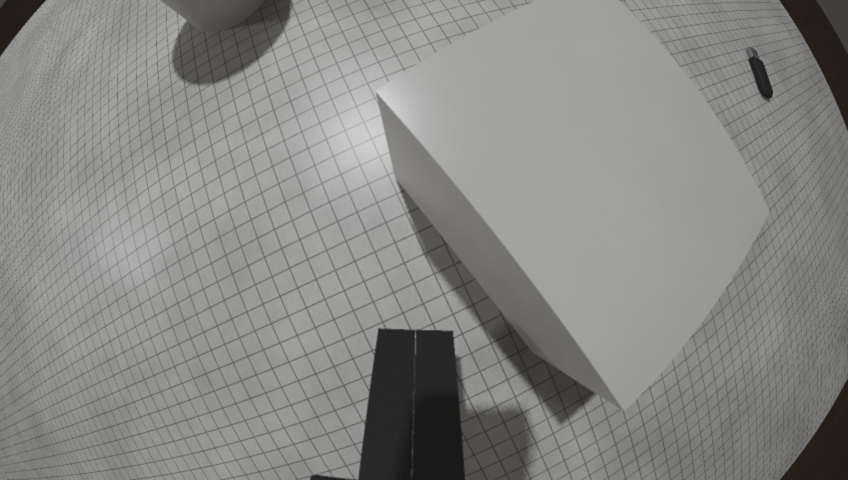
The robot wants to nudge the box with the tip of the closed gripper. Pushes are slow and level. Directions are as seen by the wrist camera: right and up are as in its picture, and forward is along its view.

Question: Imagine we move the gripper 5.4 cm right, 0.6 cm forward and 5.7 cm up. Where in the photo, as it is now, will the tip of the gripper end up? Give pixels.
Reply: (557, 191)

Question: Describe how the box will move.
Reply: It slides along with almost no turn.

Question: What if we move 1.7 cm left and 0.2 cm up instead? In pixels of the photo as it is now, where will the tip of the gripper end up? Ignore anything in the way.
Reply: (367, 342)

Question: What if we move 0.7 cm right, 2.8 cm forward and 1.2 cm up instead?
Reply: (432, 301)
